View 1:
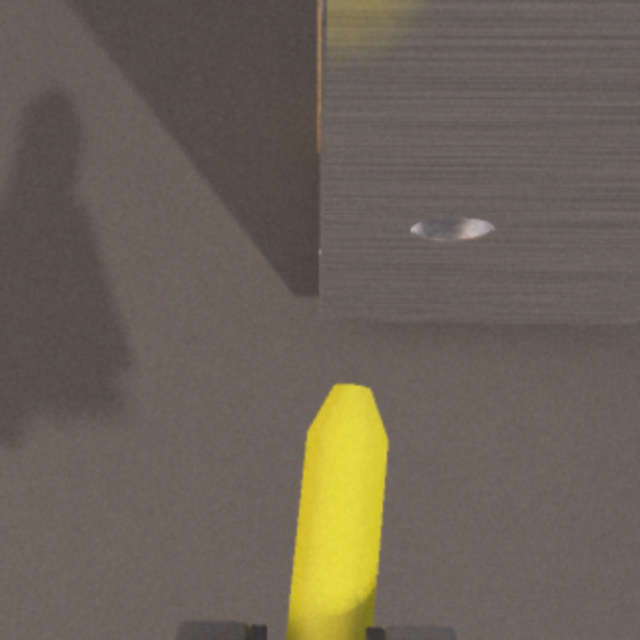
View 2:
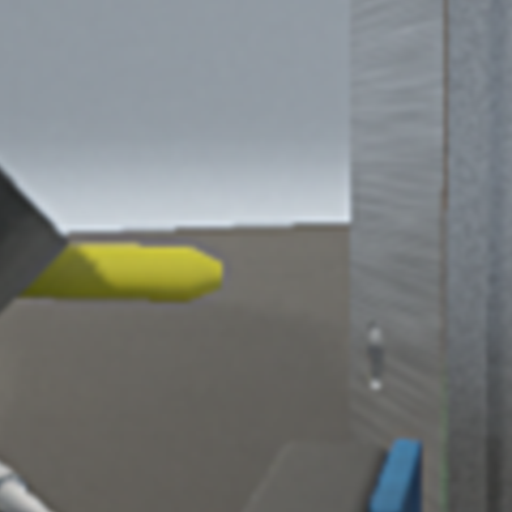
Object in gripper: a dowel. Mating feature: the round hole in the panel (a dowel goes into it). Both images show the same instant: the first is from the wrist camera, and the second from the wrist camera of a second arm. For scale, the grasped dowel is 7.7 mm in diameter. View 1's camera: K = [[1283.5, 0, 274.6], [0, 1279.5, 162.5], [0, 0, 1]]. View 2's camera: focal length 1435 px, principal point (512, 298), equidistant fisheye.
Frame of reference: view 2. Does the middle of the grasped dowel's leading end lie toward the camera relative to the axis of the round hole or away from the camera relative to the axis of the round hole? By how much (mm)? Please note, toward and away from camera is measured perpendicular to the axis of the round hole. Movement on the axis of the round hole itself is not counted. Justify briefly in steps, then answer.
View 2: leading end at (221, 276), round hole at (374, 355)
View 1: leading end at (352, 388), round hole at (452, 230)
Let g be the gap along the axis, d the offset away from view 2's camera, and s the offset downward in view 2
s ≈ -11.7 mm
In view 2 it looks 21.1 mm out along the axis: 0.97 g + 0.26 d + 0.01 s = 21.1
In view 1 it looks -10.0 mm across the axis (right is positive): -1.0 d + 0.01 s = -10.0
Solving: g = 19.2 mm, d = 9.9 mm
Answer: Away, 9.9 mm
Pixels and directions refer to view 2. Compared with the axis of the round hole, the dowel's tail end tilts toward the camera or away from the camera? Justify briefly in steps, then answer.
If it were straight, the dowel would be seen about 81° from end-on
It's seen about 86° from end-on
Its tail end leans 86 - 81 = 5° away from the camera, so its leading end points toward the camera
Answer: Away
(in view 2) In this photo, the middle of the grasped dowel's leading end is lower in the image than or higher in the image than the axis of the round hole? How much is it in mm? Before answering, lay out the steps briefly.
Leading end at (221, 276), round hole at (374, 355)
Gap along the axis ≈ 19.3 mm
Pushed straight in, it lands at (353, 272)
Its miss has a component of 83.6 px up in the image
Scale that way ≈ 7.15 px/mm
Offset = 83.6 / 7.15 = 11.7 mm
Answer: Higher, 11.7 mm
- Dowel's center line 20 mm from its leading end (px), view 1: (332, 606)
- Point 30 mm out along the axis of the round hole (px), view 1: (460, 514)
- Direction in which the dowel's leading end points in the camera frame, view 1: [0.11, -0.92, 0.37]
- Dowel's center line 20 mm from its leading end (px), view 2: (78, 272)
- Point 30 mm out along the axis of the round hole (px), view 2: (155, 364)
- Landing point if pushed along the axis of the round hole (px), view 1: (351, 199)
